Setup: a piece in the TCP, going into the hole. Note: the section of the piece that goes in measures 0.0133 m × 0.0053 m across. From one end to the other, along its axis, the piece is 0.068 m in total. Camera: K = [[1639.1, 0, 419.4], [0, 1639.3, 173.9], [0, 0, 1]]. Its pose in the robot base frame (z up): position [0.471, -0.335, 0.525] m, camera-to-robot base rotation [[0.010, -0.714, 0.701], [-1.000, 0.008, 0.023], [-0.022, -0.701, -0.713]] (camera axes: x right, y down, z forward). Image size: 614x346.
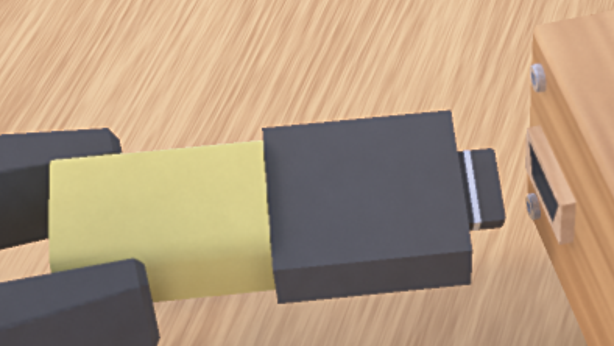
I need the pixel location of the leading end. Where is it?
(499, 192)
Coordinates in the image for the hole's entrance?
(542, 185)
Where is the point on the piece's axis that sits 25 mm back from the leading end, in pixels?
(339, 208)
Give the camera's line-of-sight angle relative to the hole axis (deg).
76
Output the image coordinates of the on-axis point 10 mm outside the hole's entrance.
(479, 199)
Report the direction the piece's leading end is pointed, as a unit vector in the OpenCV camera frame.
[0.99, -0.10, 0.06]
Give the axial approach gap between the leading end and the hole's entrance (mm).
5
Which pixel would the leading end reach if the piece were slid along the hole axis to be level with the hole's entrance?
(529, 186)
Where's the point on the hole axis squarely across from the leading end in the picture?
(512, 192)
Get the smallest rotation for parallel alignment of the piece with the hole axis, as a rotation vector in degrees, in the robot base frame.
[0, 0, 9]
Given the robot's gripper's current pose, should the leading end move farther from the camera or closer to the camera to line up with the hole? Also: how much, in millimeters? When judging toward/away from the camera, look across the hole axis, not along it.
9 mm closer
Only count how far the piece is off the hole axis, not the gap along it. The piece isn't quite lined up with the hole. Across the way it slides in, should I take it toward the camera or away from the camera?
toward
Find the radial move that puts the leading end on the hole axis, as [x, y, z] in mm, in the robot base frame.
[-5.9, -1.7, 6.2]
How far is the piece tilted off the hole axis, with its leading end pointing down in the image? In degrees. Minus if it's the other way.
+6
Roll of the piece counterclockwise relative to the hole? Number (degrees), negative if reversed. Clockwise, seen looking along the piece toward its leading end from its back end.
-11
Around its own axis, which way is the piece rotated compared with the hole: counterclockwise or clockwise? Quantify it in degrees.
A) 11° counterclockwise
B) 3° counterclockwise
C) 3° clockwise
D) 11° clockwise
D
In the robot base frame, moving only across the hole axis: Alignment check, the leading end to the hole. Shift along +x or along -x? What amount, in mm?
6 mm -x
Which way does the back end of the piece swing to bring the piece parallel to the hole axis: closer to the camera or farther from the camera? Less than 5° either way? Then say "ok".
Closer
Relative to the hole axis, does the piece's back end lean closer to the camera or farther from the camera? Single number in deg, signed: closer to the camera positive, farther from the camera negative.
-6
